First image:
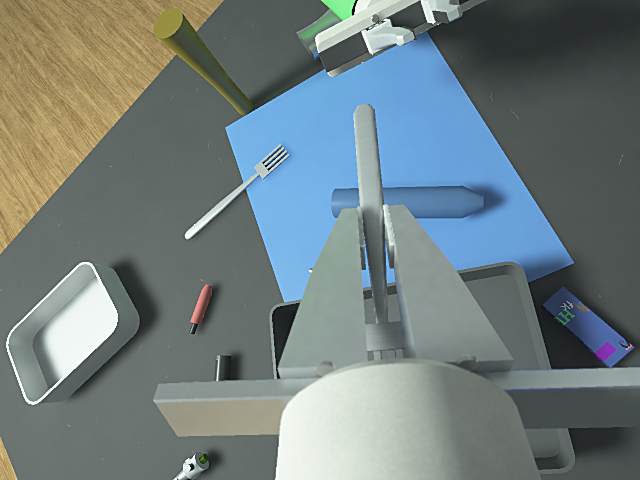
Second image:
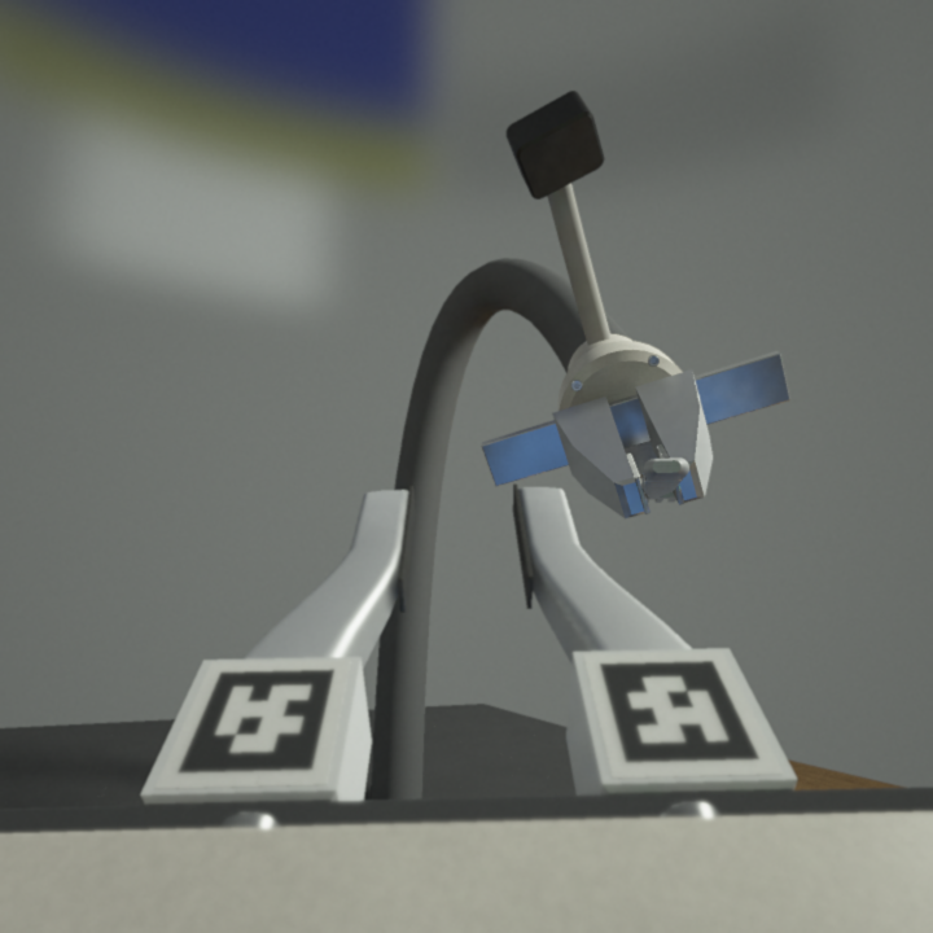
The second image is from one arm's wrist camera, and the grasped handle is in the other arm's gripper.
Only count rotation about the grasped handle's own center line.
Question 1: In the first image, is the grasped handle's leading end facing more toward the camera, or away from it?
away

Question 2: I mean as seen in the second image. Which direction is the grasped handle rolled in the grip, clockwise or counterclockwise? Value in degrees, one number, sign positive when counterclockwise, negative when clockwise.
-14

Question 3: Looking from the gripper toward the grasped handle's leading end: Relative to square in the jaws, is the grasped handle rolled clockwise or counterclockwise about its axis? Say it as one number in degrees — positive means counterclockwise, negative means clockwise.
+14
